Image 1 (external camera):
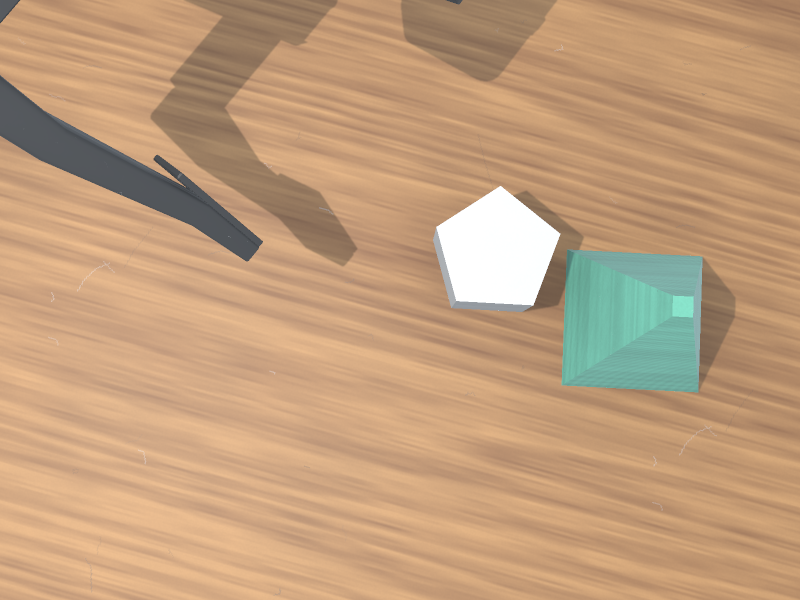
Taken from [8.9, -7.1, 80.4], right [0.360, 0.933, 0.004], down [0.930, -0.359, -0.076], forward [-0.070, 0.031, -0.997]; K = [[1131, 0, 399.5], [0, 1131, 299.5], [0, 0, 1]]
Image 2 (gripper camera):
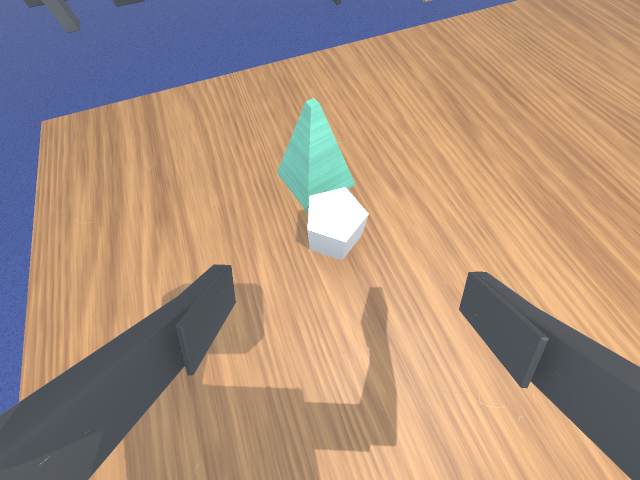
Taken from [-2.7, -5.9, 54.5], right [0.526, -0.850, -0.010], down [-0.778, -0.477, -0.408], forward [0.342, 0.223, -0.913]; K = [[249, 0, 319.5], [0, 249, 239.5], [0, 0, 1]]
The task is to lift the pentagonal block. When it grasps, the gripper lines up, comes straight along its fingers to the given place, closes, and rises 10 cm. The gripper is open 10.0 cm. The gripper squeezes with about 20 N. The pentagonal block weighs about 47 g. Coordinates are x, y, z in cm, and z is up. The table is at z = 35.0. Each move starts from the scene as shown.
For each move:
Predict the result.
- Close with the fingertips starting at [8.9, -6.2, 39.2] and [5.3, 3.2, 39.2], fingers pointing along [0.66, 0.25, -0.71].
It slips out of the fingers as they lift.
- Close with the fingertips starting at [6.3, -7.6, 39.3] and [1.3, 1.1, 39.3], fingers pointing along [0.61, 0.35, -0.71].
The fingers miss it, and close on air.
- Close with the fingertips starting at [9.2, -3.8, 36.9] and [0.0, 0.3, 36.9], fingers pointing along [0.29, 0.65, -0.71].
It's held firmly, and lifts cleanly.
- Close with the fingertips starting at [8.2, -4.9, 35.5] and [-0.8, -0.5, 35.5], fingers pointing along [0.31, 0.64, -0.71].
A finger hits the table on the way in.
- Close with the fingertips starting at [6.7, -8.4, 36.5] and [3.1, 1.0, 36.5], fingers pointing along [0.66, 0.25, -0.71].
It's held firmly, and lifts cleanly.
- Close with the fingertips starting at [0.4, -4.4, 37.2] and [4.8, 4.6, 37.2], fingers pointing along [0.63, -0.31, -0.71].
The fingers miss it, and close on air.
